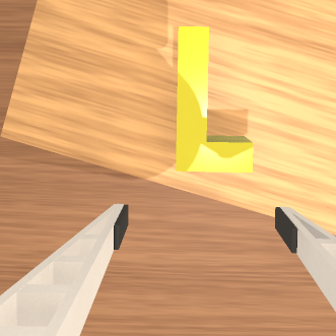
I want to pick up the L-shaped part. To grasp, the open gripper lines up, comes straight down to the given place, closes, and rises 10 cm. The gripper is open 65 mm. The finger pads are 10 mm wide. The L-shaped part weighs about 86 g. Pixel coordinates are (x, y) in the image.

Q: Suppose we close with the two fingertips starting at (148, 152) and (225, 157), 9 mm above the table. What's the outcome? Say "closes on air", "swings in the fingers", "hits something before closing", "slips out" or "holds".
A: hits something before closing
